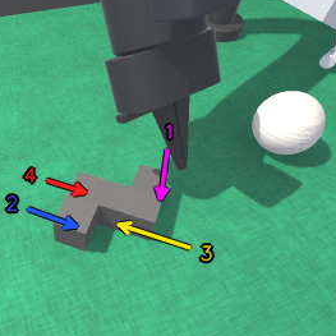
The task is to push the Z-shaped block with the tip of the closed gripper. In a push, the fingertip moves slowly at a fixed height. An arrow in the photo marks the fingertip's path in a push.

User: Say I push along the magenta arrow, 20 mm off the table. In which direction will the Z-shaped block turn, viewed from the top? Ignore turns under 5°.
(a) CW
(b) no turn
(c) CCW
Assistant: a
